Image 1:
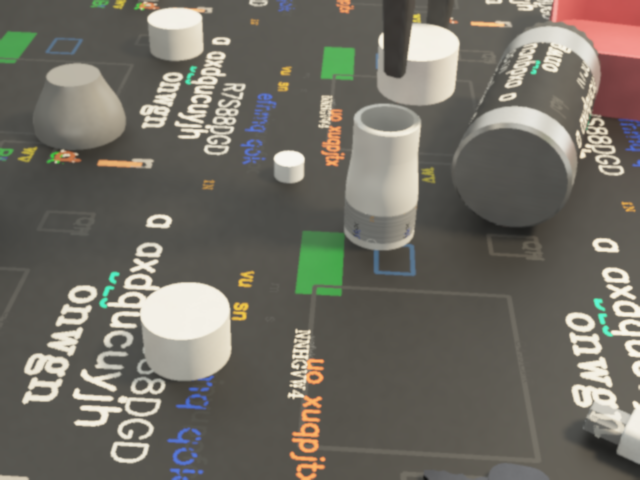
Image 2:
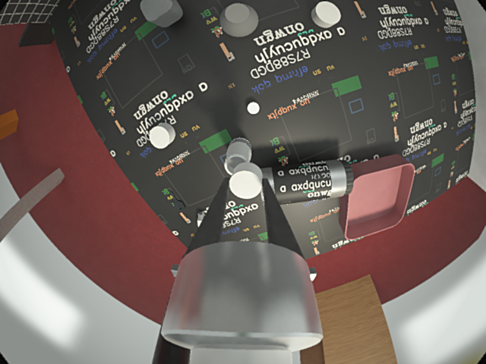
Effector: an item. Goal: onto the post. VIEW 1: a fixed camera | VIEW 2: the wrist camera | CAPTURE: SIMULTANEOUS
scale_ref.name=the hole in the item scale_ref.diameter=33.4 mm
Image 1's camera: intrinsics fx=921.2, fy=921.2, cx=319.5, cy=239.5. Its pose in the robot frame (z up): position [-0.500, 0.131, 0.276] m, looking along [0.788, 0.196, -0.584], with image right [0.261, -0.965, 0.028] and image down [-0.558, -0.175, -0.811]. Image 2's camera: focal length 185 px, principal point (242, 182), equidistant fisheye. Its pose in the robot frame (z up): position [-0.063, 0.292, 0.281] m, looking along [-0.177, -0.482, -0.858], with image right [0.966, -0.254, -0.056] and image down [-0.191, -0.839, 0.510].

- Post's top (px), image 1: (387, 118)
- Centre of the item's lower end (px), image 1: (415, 85)
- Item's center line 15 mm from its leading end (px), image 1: (417, 57)
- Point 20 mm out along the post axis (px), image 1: (390, 81)
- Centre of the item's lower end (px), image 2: (247, 175)
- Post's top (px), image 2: (236, 165)
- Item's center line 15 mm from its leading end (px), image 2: (246, 181)
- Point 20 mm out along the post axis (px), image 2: (235, 173)
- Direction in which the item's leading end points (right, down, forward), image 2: [0.13, -0.51, 0.85]
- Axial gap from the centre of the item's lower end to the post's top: 13 mm
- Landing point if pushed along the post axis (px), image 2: (247, 170)
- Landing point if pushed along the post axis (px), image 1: (413, 110)

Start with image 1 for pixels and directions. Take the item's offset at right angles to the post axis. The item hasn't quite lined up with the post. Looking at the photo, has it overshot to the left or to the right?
It has overshot to the right.

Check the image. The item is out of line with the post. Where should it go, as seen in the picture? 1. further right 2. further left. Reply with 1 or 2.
2

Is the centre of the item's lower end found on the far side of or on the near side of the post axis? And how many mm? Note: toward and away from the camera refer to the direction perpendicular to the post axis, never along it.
11 mm to the far side

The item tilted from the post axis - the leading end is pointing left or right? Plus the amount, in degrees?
1° right

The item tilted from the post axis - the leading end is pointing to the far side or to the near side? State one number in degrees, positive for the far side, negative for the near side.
4

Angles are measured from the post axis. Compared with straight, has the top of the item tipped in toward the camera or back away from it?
It has tipped 4 degrees in toward the camera.

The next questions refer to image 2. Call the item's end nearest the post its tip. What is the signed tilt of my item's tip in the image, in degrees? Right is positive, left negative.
4°

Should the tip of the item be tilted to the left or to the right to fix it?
The tip should be tilted to the left.
